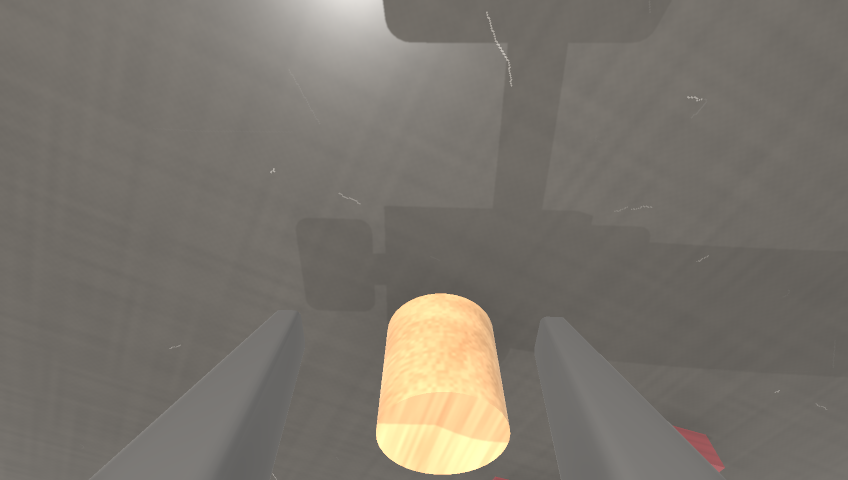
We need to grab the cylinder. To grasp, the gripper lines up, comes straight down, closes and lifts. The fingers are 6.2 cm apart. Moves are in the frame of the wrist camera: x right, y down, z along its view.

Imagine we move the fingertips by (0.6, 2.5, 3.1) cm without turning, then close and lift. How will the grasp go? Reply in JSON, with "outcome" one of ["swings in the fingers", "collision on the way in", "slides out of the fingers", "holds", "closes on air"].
{"outcome": "holds"}
